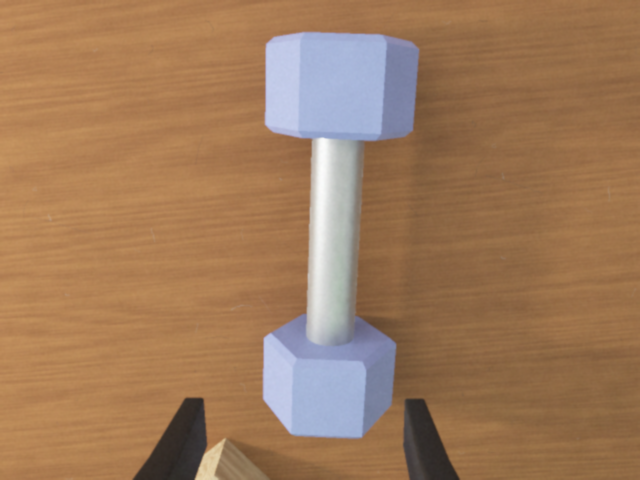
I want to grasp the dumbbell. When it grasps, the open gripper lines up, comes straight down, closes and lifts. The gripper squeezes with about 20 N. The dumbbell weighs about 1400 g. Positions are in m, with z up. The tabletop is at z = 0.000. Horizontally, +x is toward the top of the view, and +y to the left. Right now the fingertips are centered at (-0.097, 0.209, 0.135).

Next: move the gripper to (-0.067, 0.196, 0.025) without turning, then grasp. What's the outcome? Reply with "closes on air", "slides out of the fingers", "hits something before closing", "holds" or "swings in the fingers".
holds
